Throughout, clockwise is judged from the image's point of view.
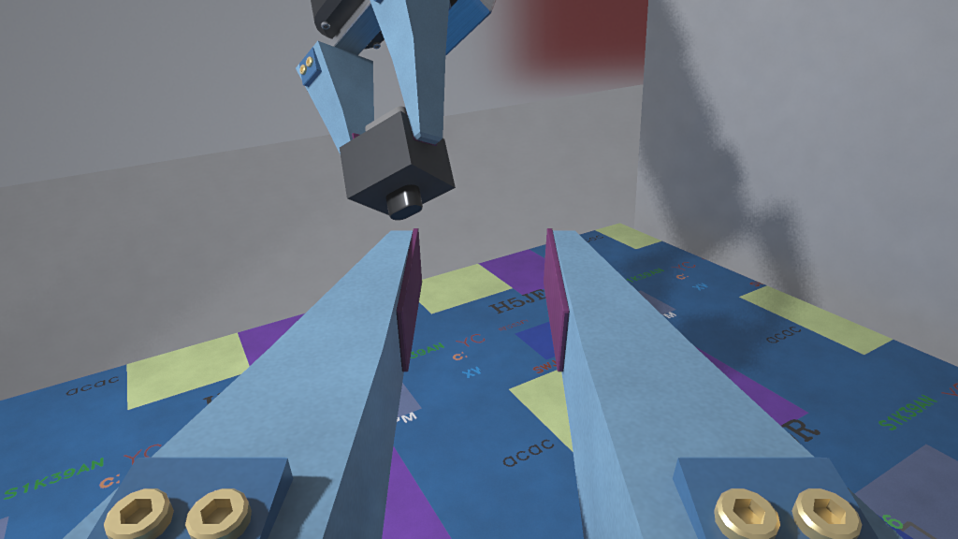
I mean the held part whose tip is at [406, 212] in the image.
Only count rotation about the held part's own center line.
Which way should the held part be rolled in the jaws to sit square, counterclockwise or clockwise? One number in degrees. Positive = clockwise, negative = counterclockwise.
-15
